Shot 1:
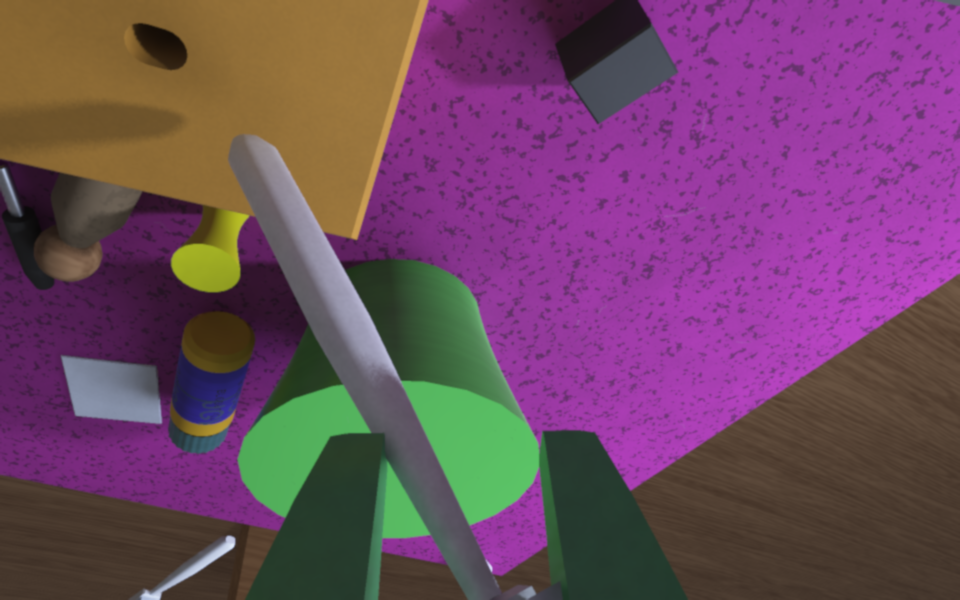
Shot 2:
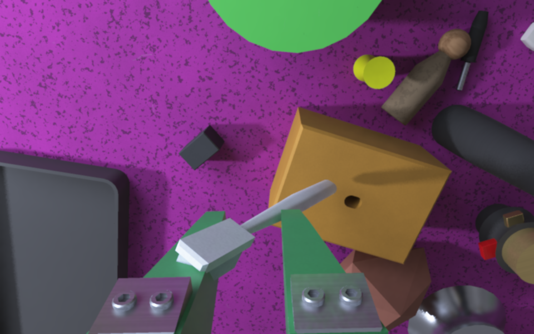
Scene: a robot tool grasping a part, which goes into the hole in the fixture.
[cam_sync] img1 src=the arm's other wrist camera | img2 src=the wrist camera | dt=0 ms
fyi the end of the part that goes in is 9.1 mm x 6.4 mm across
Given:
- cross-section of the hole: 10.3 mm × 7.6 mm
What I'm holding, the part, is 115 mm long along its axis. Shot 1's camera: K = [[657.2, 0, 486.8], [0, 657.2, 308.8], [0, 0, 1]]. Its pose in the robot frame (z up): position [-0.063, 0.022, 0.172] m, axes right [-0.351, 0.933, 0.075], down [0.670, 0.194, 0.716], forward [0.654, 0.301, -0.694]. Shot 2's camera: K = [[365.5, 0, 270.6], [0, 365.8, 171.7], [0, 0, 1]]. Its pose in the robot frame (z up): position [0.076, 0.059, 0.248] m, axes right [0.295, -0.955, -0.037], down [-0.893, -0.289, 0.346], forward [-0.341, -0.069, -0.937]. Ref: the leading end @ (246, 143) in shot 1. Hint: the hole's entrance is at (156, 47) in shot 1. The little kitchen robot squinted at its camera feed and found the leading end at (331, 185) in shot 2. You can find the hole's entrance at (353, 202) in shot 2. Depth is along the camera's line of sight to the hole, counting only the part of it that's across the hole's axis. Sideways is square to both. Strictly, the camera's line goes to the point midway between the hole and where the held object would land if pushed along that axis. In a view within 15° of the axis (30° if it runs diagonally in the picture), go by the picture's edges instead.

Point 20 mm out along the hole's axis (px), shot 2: (359, 218)
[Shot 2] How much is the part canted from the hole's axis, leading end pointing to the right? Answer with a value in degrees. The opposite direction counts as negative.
20
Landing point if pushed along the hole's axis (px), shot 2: (329, 179)
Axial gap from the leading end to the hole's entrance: 9 mm
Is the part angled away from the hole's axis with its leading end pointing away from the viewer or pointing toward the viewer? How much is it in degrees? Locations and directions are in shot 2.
Away, 20°
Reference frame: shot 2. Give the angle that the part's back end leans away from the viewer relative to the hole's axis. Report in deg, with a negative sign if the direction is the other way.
-20
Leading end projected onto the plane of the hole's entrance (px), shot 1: (254, 118)
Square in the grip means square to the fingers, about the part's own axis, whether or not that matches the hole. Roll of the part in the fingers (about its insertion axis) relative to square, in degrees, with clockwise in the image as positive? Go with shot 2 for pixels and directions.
29°
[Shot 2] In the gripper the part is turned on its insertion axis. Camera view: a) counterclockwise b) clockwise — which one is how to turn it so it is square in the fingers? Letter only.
a
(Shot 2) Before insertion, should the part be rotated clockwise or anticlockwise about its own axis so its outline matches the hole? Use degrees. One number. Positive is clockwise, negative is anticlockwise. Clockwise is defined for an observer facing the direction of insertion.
-7
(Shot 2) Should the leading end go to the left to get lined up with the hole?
No
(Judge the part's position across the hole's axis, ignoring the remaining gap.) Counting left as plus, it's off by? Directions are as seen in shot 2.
8 mm
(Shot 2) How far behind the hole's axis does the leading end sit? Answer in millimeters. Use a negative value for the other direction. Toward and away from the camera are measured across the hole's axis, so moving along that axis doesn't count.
-18
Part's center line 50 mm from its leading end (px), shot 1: (357, 354)
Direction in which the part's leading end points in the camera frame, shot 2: [0.48, -0.14, 0.87]
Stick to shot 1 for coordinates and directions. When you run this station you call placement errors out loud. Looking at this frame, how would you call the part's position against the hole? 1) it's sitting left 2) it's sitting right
2
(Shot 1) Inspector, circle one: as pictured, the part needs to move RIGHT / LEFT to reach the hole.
Left
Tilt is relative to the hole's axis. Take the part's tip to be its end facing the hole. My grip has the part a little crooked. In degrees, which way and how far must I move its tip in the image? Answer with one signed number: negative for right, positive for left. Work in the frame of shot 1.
-28°
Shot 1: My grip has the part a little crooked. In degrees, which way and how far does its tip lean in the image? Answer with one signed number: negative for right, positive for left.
28°
